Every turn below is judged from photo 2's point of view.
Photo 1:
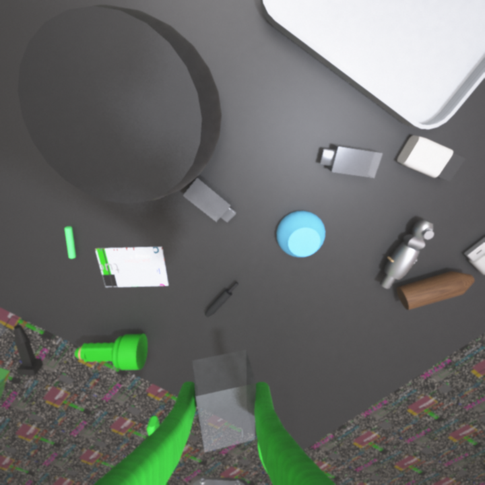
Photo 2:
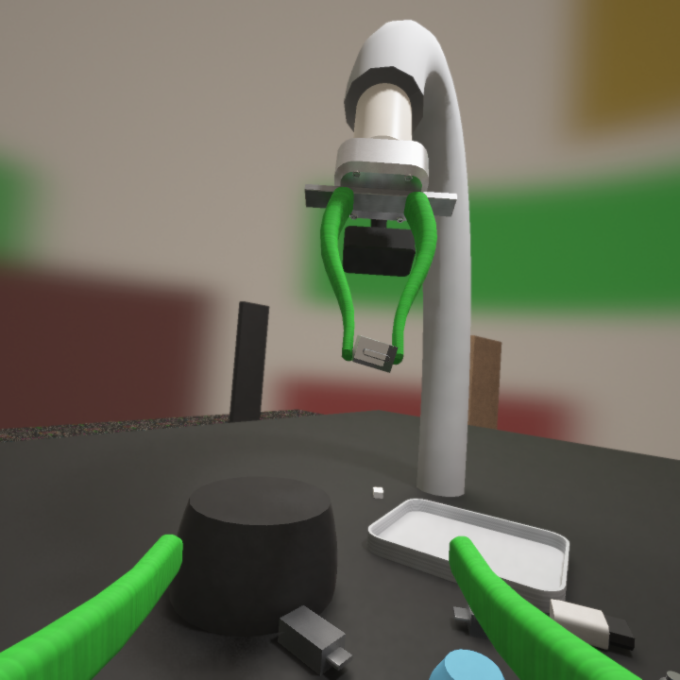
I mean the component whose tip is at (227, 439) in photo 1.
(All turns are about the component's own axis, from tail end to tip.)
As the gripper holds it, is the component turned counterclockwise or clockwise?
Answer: Clockwise

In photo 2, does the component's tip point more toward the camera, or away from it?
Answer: Toward

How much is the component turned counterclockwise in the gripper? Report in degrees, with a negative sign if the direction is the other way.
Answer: -12.6

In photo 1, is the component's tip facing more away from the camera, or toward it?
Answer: Away
